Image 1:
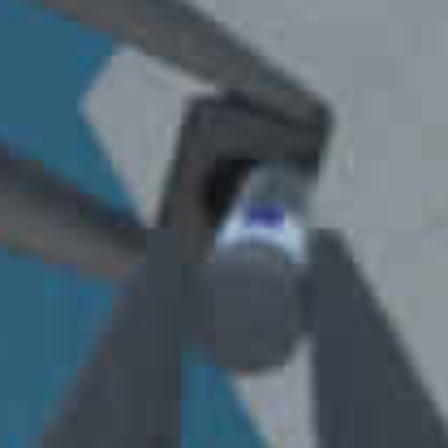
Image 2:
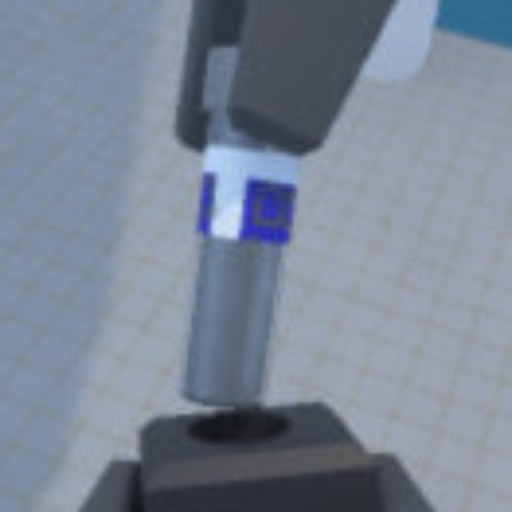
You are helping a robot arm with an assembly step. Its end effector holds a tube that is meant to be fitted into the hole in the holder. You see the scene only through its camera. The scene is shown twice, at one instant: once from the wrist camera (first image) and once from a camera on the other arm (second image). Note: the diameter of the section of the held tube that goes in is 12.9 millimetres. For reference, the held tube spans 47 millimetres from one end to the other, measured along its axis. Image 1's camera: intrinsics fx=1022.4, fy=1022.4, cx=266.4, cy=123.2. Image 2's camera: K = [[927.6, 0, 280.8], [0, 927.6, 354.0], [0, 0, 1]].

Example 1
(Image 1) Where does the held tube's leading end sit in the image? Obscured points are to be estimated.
x=279, y=199
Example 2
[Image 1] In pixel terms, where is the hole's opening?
x=240, y=195
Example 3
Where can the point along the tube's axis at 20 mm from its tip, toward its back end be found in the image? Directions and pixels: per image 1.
x=266, y=242
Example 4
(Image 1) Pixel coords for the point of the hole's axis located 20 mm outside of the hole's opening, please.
x=223, y=210
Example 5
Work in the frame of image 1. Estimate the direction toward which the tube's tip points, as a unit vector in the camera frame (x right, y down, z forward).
[0.11, -0.24, 0.96]
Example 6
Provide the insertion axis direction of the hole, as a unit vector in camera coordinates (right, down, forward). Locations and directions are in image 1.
[0.10, -0.04, 0.99]
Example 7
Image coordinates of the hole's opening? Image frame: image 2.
x=239, y=427
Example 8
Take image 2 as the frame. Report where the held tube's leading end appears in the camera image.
x=221, y=399
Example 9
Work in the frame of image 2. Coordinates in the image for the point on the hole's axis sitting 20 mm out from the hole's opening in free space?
x=229, y=280
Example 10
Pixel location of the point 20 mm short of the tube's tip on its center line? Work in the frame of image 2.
x=240, y=258
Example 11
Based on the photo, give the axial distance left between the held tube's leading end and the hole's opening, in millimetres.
2.2
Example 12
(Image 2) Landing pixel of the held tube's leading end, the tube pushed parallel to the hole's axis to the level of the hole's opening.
x=222, y=414
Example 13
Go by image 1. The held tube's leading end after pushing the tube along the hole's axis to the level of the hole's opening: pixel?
x=280, y=198
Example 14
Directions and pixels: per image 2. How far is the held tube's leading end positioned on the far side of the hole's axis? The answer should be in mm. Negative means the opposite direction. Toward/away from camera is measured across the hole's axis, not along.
6.4
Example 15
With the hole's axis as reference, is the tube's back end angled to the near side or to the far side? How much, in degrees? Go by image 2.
4 deg to the far side
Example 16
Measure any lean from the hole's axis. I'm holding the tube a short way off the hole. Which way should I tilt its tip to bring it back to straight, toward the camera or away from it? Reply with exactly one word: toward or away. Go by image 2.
away
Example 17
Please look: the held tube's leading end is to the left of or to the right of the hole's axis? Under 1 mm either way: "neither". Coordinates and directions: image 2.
Left
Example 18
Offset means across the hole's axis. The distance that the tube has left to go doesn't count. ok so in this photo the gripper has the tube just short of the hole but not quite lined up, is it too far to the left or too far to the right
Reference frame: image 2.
too far to the left
